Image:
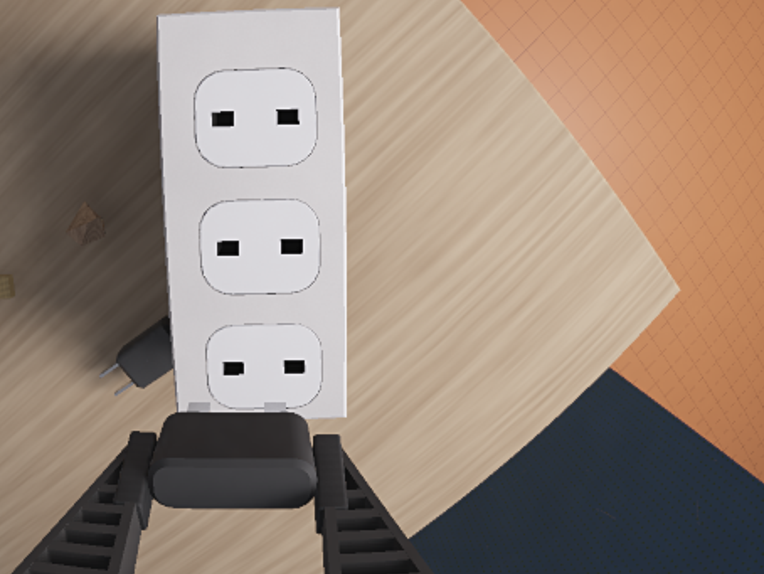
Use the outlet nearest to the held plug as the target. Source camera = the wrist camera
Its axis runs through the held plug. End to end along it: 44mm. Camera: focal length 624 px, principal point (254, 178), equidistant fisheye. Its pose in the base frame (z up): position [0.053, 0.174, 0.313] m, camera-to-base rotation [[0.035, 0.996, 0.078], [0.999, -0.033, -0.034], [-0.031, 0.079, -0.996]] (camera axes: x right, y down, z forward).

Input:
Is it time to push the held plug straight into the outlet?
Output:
Not yet. Shift the held plug 7.4 mm right and 3.2 mm away from the camera. Then guide it straight in.
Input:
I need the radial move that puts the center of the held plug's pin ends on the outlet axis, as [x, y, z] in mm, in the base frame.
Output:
[4.0, 7.0, 0.0]
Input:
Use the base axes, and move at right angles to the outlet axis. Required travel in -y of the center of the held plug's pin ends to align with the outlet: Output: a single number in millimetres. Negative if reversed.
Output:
-7.0
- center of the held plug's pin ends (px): (237, 407)
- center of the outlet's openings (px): (263, 367)
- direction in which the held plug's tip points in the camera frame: [0.01, -0.08, 1.00]
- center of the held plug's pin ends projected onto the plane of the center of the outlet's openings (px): (243, 357)
